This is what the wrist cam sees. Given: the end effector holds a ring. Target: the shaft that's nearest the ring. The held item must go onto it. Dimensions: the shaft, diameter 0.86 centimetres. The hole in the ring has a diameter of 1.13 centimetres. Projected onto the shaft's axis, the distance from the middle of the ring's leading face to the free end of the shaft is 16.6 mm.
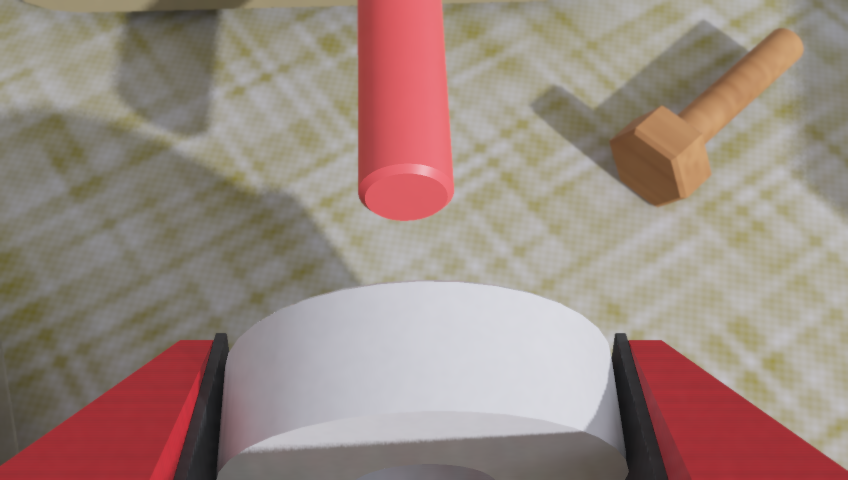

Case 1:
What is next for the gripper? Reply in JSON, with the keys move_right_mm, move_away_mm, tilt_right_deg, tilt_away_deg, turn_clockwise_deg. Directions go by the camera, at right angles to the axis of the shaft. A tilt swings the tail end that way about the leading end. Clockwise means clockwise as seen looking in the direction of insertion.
{"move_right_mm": -0.5, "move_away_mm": -0.9, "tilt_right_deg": 0, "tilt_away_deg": 0, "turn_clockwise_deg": 0}
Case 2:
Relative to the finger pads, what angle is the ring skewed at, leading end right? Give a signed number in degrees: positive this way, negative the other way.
-2
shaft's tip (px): (406,198)
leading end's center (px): (418,372)
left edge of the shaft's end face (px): (365,199)
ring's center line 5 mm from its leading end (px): (420,431)
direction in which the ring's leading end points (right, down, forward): [-0.03, -0.84, 0.54]
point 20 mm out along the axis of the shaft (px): (413,407)
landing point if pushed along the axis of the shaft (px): (412,203)
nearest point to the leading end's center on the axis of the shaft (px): (412,368)
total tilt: 0 degrees
